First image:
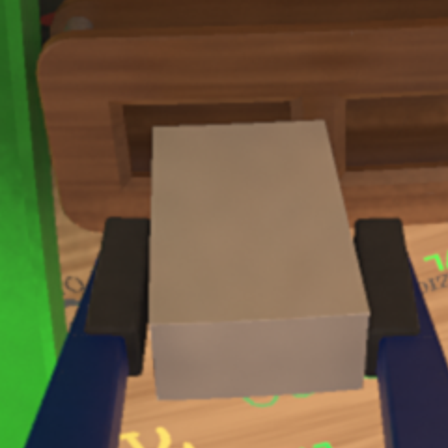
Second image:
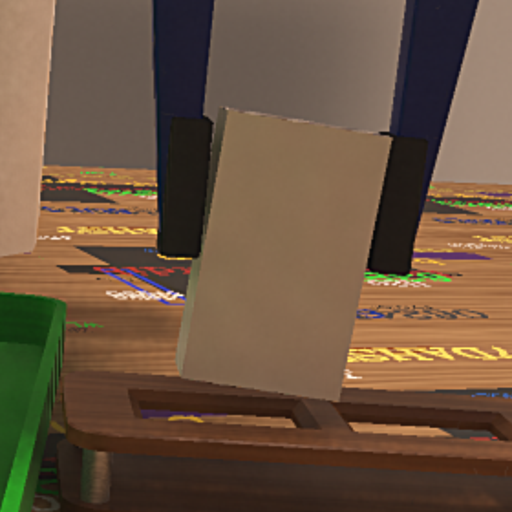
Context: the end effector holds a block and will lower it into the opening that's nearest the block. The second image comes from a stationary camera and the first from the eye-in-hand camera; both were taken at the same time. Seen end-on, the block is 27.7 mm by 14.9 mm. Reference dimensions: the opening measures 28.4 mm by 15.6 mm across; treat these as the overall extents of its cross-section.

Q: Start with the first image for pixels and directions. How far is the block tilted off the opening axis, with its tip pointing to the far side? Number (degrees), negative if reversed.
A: 2

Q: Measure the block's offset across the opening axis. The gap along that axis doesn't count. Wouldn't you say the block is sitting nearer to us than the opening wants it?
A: Yes

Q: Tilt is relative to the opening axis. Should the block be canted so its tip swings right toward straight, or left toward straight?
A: Right

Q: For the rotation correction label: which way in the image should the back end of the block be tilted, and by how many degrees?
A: Left, 4°

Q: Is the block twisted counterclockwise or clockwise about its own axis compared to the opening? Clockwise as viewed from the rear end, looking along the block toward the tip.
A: clockwise

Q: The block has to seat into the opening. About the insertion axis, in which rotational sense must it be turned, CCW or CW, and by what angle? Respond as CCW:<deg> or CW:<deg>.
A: CCW:2
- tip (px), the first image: x=239, y=161
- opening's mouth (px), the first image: x=208, y=146
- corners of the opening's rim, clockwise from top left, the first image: x=121, y=110, x=290, y=106, x=292, y=179, x=130, y=182
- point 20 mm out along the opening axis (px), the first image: x=202, y=222
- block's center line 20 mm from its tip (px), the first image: x=247, y=237
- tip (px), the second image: x=254, y=381
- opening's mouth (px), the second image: x=221, y=408
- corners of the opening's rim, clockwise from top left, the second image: x=138, y=391, x=292, y=401, x=308, y=425, x=145, y=415
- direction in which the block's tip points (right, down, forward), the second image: [-0.17, 0.96, 0.23]
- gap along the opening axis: 5.2 mm
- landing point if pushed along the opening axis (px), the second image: x=251, y=409
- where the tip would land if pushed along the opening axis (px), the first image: x=240, y=142
